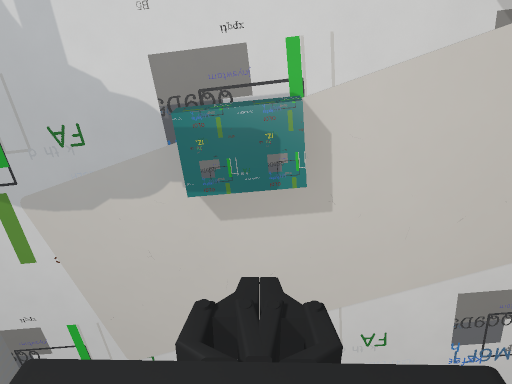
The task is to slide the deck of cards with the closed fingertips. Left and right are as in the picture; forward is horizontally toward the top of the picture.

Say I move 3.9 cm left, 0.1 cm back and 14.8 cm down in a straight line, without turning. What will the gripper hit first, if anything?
The deck of cards
